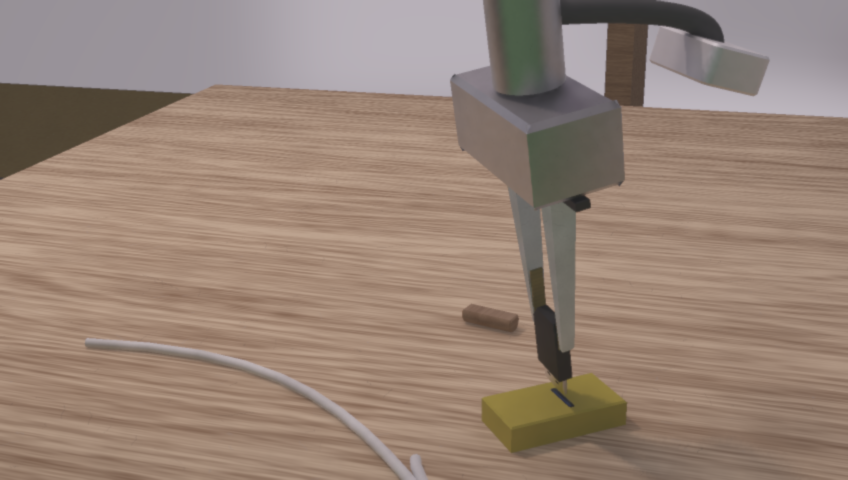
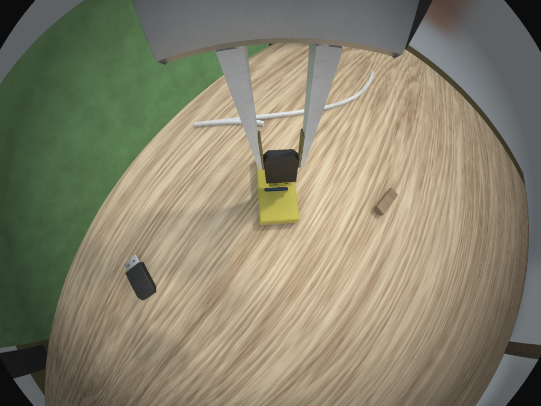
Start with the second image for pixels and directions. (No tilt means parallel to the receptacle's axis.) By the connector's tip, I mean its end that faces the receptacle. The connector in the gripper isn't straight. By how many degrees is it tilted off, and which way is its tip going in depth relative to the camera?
8°, tip toward the camera
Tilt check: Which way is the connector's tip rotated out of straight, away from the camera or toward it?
The tip is rotated 8° toward the camera.
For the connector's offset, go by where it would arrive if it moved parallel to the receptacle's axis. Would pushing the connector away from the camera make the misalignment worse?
Yes
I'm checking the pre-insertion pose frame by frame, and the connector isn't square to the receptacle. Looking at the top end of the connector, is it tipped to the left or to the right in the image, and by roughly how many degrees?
To the left, about 6°
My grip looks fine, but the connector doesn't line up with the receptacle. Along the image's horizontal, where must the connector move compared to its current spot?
To the left of it.
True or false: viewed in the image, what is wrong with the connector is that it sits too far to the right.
True
